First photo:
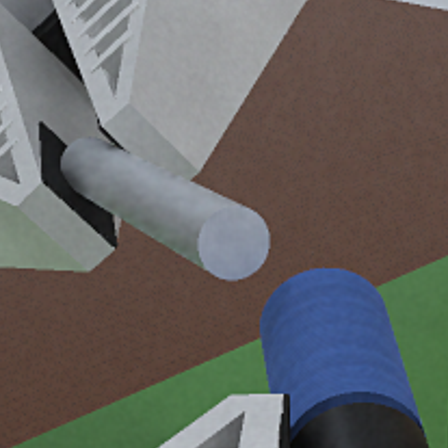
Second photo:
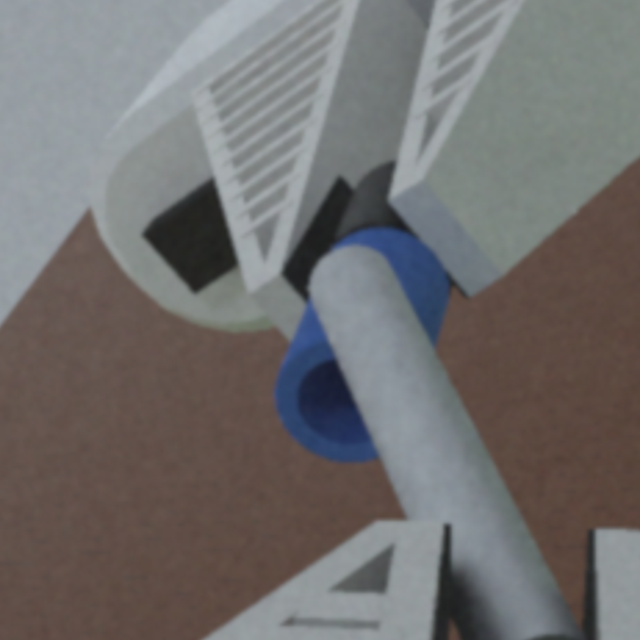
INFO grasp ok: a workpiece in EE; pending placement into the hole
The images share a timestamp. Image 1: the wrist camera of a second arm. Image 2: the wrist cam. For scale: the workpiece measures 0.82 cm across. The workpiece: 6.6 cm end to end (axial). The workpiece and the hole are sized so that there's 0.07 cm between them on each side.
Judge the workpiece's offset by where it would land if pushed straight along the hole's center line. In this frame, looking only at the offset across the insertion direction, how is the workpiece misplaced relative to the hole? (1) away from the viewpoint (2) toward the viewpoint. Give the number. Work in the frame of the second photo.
2

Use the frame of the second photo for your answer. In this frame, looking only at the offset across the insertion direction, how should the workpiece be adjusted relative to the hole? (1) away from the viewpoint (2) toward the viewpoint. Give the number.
1

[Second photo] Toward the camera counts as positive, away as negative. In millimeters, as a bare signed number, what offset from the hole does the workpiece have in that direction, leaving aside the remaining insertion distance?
13

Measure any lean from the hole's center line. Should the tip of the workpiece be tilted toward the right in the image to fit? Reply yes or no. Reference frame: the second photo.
yes

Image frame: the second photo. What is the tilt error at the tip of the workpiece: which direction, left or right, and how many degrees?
Left, 20°
